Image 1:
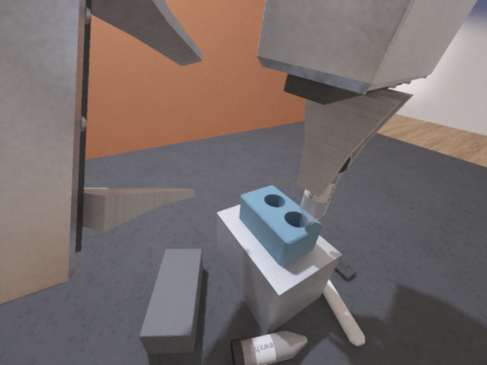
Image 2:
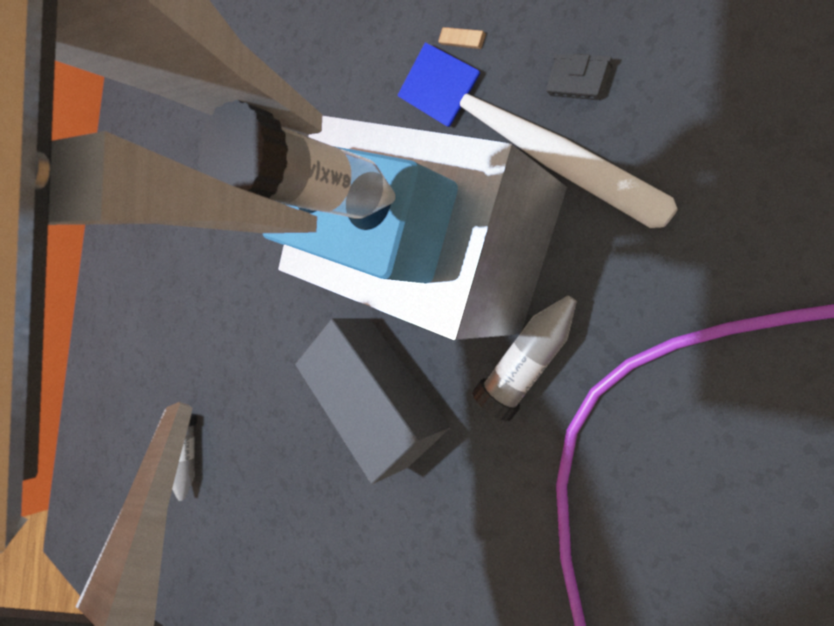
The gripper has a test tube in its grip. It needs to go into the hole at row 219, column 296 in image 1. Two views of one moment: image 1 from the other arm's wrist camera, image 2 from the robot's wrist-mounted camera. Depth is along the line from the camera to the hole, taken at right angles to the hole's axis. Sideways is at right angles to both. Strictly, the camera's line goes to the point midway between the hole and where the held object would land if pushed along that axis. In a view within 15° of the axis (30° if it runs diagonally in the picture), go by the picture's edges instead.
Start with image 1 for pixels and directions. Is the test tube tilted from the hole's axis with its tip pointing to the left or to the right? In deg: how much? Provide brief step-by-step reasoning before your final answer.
Tip at (307, 224)
20 mm back along its center line: (313, 205)
If it were straight, that would be at (314, 204)
The difference has a component of 0.0 px to the left
At about 1.43 px/mm, that's 0.0 / 1.43 = 0.0 mm
Its back end leans asin(0.0 / 20) = 0° that way
So: 0°
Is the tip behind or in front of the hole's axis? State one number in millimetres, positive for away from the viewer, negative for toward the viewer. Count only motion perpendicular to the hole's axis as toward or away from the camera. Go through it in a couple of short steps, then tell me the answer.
Image 1: tip at (307, 224), hole at (296, 219)
Image 2: tip at (389, 196), hole at (367, 201)
Let g be the gap along the axis, d the offset away from image 1's camera, and s the offset to the right in image 1
s ≈ 9.5 mm
In image 1 it looks -1.2 mm out along the axis: 0.77 g + 0.64 d - 0.02 s = -1.2
In image 2 it looks -3.4 mm across the axis (down is positive): -0.81 d - 0.58 s = -3.4
Solving: g = 0.9 mm, d = -2.6 mm
So: -2.6
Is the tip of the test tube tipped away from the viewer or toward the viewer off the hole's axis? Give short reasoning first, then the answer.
If it were straight, the test tube would be seen about 50° from end-on
It's seen about 47° from end-on
Its back end leans 50 - 47 = 3° toward the viewer, so its tip points away from the viewer
So: away
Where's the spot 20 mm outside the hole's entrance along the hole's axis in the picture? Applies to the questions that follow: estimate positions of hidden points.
(301, 200)
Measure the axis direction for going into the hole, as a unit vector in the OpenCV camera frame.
[-0.06, 0.83, 0.55]
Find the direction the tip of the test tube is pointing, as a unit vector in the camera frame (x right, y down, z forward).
[-0.04, 0.81, 0.58]
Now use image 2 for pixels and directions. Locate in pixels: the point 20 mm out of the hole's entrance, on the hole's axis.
(327, 188)
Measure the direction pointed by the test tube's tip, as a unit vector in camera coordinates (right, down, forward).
[0.53, -0.04, 0.85]
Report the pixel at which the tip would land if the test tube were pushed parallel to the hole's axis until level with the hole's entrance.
(391, 197)
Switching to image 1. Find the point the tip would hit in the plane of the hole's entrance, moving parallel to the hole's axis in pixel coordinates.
(307, 225)
